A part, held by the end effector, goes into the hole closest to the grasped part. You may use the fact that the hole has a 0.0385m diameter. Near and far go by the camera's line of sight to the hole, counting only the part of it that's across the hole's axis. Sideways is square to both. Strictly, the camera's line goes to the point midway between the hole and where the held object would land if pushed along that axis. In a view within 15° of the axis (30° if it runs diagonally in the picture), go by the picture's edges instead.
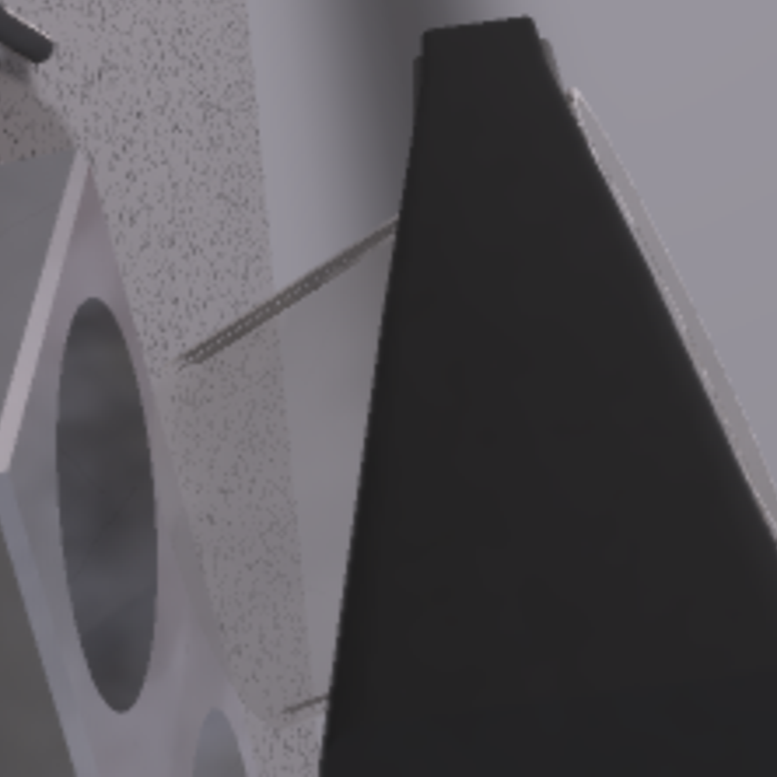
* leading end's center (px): x=232, y=532
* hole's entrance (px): x=110, y=492
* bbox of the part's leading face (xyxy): [151, 359, 310, 729]
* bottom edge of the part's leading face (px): x=293, y=726
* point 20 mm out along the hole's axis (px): x=292, y=454
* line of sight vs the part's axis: 71°
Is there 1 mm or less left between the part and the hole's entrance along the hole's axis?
no
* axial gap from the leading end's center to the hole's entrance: 13 mm
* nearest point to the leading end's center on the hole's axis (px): x=228, y=467
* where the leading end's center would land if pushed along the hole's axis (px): x=112, y=558
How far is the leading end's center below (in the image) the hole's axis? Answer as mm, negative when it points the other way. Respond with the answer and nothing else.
6
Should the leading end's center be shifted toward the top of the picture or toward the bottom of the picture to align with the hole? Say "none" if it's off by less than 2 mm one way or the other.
up
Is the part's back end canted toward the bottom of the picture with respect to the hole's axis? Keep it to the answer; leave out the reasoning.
no
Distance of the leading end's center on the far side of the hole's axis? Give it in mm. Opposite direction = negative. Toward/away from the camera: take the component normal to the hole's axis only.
-1
